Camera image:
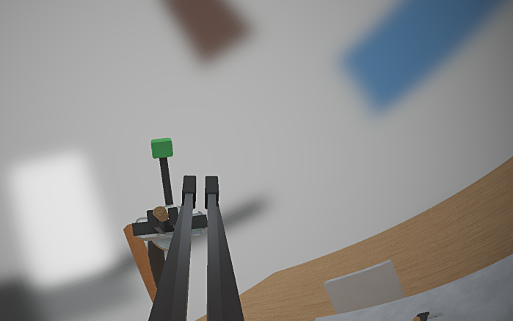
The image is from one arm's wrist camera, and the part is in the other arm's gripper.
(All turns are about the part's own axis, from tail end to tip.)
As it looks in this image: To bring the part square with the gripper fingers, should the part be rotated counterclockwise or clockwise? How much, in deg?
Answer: Clockwise, 15.7 degrees
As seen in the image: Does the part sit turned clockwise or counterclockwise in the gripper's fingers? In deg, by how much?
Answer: Counterclockwise, 15.7 degrees
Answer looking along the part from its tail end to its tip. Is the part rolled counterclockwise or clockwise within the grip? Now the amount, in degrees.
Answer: Clockwise, 15.7 degrees
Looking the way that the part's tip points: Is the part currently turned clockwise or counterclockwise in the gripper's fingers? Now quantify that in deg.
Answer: Clockwise, 15.7 degrees
